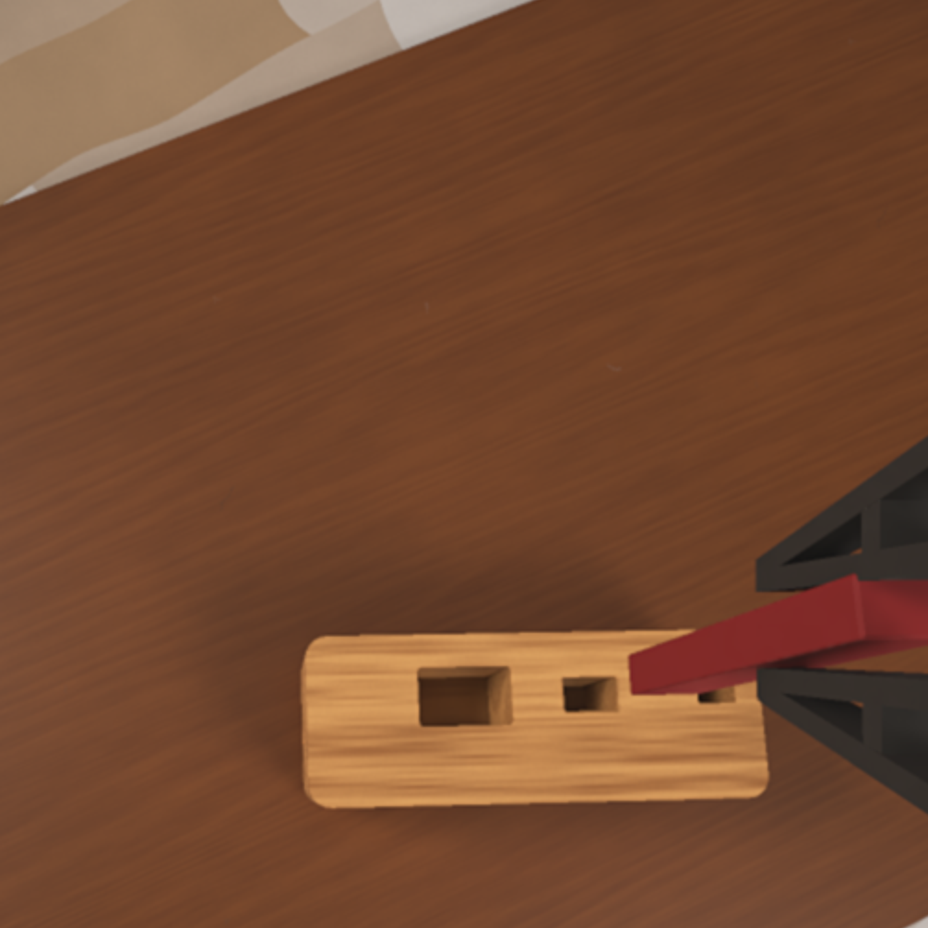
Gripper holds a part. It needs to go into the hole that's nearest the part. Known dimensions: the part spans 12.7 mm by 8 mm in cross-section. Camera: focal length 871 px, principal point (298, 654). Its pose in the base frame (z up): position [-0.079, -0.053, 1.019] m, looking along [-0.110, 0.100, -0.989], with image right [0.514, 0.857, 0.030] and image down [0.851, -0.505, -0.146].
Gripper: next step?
It's lined up and straight, so push it straight in.
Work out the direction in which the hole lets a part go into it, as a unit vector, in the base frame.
[0.00, 0.00, -1.00]
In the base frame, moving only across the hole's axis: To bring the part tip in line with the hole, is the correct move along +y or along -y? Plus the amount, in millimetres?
0.0 mm
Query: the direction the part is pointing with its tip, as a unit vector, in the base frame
[0.00, 0.00, -1.00]
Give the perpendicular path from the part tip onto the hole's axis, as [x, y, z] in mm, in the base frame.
[-0.1, 0.0, 0.0]
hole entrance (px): (591, 693)
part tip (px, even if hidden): (660, 674)
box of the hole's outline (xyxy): [562, 675, 619, 711]
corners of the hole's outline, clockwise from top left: (562, 676), (617, 675), (619, 710), (564, 711)
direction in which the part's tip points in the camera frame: [-0.03, 0.15, 0.99]
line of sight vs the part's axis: 25°
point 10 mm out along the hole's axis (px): (607, 689)
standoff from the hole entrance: 36.8 mm
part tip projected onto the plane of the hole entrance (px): (591, 693)
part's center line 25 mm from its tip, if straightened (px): (728, 655)
